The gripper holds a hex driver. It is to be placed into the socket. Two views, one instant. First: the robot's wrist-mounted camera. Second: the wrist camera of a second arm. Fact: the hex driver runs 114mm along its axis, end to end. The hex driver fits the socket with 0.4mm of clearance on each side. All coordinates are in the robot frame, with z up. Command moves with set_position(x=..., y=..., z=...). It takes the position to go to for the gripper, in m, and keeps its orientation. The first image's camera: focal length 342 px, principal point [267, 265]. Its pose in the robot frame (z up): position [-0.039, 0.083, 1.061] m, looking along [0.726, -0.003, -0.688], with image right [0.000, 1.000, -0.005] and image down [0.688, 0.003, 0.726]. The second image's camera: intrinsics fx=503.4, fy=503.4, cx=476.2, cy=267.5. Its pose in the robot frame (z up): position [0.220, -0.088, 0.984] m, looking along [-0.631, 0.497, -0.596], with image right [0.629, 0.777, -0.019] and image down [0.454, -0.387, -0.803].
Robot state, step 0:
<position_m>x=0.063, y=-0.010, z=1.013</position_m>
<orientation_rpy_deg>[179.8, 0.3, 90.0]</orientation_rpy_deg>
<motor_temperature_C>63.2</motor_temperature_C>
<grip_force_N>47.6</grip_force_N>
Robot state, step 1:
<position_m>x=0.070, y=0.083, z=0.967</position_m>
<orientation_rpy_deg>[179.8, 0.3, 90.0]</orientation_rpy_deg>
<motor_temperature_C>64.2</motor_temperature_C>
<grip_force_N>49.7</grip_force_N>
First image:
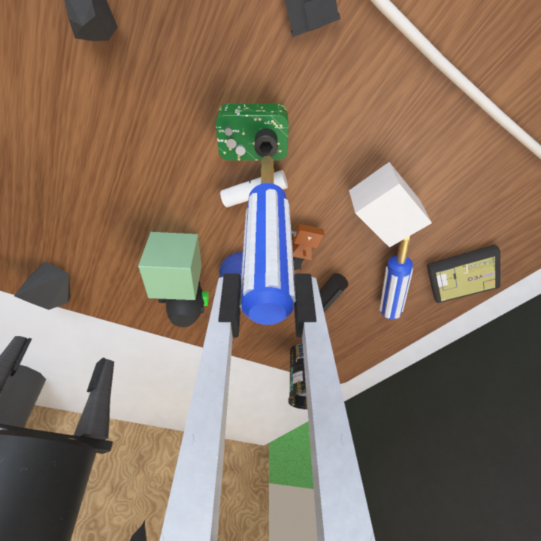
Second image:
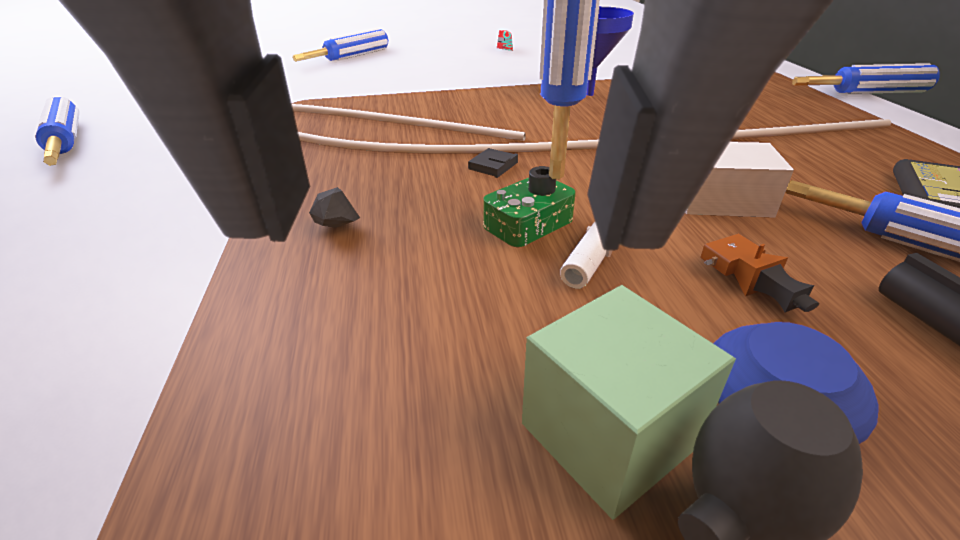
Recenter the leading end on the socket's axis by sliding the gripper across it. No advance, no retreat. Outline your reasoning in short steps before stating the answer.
Now at x=0.070, y=0.083, z=0.967
Move by x=-0.008, y=-0.001, z=0.000
x: 0.070 - 0.008 = 0.062
y: 0.083 - 0.001 = 0.082
z: 0.967 + 0.000 = 0.967
Answer: set_position(x=0.062, y=0.082, z=0.967)
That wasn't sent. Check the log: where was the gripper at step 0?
x=0.063, y=-0.010, z=1.013
